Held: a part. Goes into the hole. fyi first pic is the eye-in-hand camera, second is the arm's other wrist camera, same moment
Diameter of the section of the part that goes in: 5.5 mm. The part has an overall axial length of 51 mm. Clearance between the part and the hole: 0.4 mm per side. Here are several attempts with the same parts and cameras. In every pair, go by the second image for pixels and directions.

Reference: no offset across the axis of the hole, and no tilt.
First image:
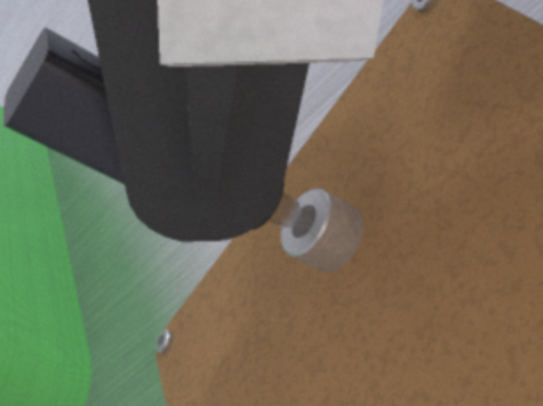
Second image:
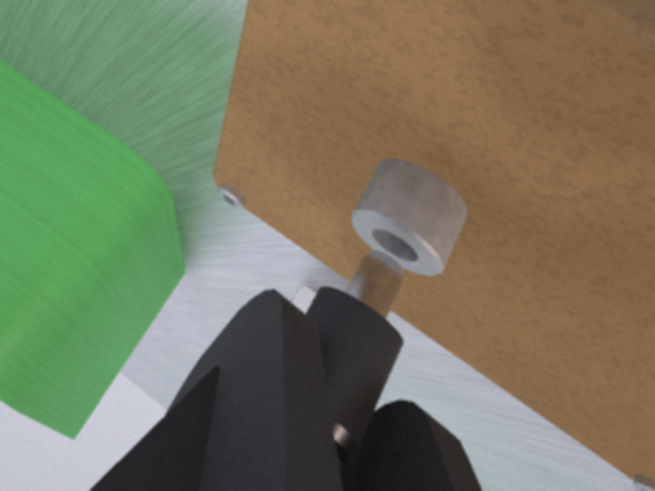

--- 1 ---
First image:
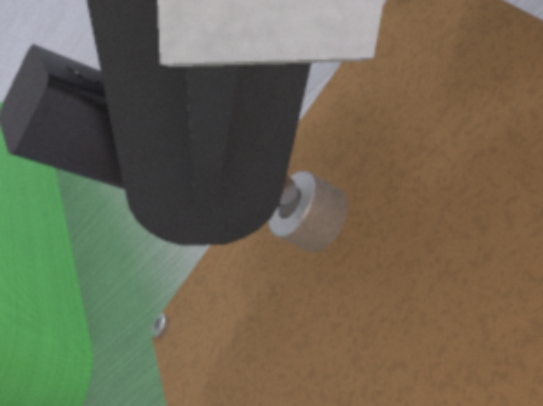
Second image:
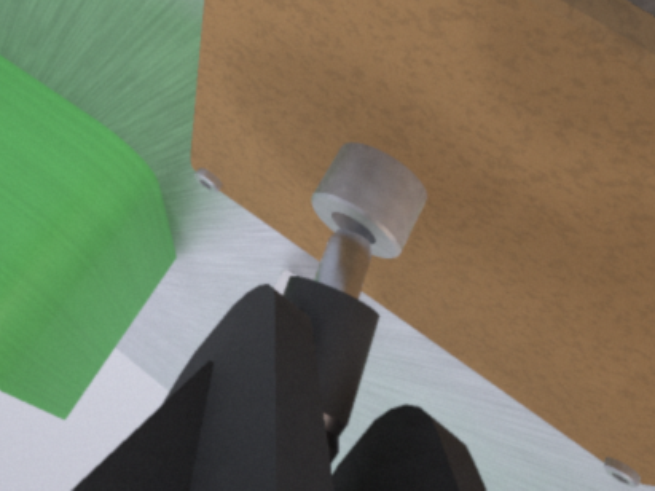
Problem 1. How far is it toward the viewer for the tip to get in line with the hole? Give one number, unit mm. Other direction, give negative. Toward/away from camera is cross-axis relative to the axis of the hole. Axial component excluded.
-1.6

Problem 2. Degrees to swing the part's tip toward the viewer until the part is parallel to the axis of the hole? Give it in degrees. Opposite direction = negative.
-4
